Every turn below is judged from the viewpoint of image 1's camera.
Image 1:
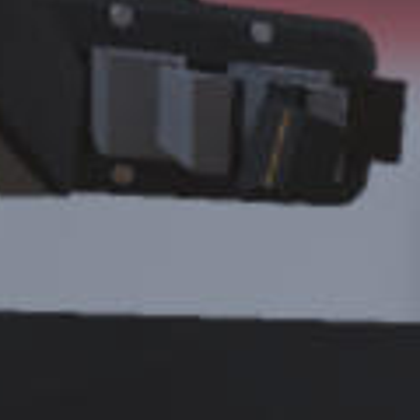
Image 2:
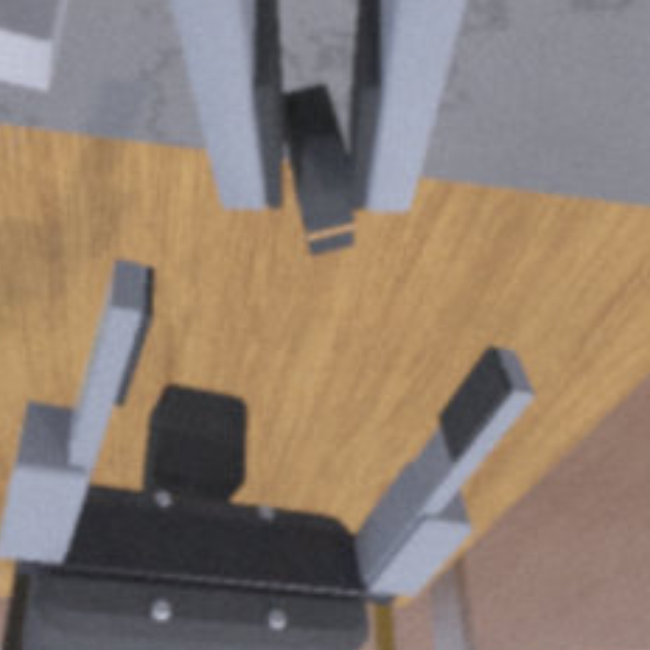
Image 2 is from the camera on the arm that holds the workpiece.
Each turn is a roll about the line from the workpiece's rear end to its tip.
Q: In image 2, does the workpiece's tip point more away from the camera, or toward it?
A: Away

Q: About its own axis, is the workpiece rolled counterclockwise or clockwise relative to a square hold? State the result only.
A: Clockwise

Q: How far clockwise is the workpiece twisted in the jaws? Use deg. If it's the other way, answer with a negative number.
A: 14
